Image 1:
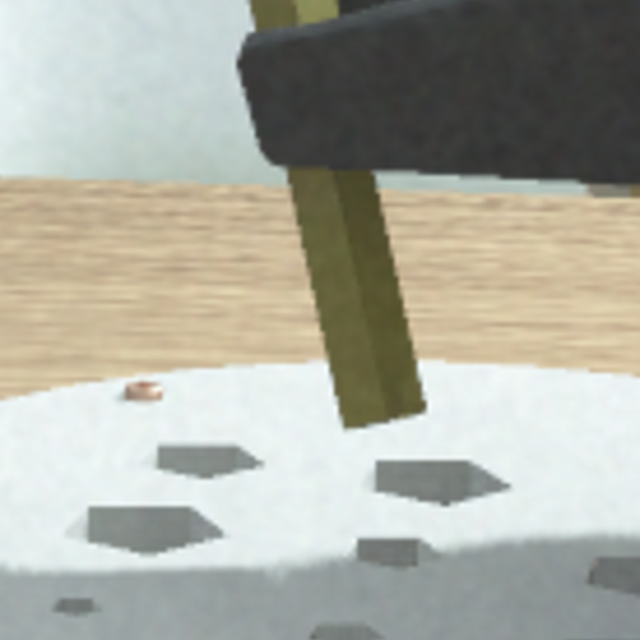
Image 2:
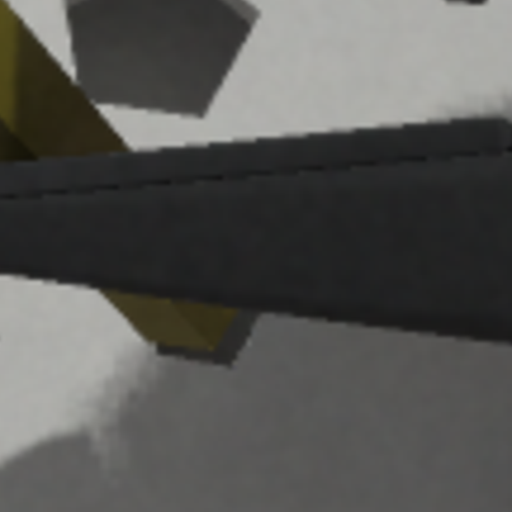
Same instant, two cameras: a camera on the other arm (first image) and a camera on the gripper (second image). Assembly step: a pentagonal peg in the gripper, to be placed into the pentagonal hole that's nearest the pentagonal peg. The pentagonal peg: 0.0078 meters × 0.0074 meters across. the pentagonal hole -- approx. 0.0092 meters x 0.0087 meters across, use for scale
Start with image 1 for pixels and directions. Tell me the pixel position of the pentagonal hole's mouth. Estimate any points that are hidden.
(392, 551)
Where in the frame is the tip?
(384, 422)
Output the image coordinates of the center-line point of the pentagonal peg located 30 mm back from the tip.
(313, 101)
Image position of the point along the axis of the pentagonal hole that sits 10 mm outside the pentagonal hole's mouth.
(396, 447)
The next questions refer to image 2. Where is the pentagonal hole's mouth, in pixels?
(201, 309)
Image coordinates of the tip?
(191, 302)
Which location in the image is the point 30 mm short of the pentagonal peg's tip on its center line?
(8, 99)
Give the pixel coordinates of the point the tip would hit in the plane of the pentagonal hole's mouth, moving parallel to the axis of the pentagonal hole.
(193, 336)
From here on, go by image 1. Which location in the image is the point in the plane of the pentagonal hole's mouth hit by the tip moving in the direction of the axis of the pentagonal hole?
(379, 557)
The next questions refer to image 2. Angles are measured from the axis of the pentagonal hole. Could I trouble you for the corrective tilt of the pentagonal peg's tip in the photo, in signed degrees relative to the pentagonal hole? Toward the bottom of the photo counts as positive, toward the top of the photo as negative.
-13°
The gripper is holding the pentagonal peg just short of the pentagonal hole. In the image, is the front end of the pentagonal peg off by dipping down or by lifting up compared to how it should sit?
down
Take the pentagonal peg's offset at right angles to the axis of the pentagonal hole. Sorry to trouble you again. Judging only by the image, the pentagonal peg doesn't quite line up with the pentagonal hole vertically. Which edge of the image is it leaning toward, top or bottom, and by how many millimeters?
Bottom, 2.0 mm
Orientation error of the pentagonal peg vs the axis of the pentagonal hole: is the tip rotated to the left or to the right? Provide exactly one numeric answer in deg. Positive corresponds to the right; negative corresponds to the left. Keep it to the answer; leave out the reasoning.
18
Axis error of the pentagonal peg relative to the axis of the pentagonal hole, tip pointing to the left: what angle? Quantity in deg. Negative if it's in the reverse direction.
-18
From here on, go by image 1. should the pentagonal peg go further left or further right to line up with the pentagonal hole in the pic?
further right
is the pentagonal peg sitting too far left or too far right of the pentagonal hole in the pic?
too far left
